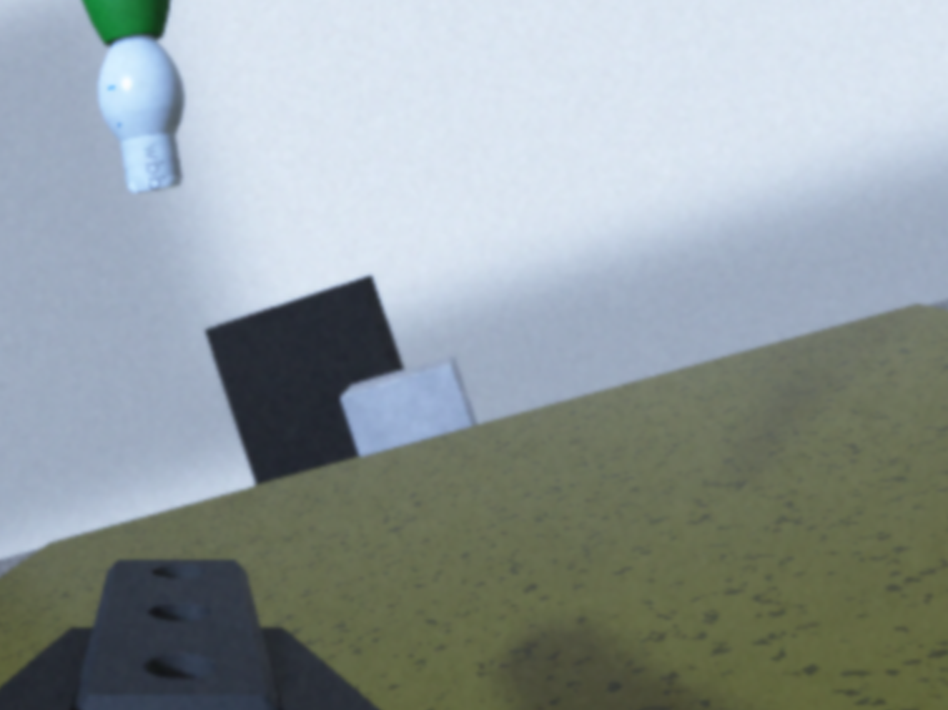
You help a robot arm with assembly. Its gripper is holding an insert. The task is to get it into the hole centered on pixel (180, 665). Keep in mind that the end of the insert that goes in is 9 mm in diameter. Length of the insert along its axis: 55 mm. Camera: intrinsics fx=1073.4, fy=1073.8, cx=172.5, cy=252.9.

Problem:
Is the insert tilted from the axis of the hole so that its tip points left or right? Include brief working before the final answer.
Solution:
Tip at (156, 189)
20 mm back along its center line: (137, 65)
If it were straight, that would be at (156, 65)
The difference has a component of 18.5 px left
At about 6.24 px/mm, that's 18.5 / 6.24 = 3.0 mm
Its rear end leans asin(3.0 / 20) = 9° that way, so its tip points right
Final answer: Right
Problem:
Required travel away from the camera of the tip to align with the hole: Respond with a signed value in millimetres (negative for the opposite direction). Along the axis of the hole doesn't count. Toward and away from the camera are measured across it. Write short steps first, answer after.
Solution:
Tip at (156, 189), hole at (180, 665)
Gap along the axis ≈ 69.4 mm
Pushed straight in, it lands at (156, 629)
Its miss has a component of 36.4 px away from the camera
Scale that way ≈ 2.18 px/mm
Offset = 36.4 / 2.18 = 16.7 mm
Final answer: -16.7
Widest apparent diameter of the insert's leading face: 48 px
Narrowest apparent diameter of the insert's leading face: 2 px
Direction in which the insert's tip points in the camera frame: [0.15, 0.99, 0.01]
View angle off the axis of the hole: 71°
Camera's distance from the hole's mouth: 16.3 cm
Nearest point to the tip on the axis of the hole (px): (180, 177)
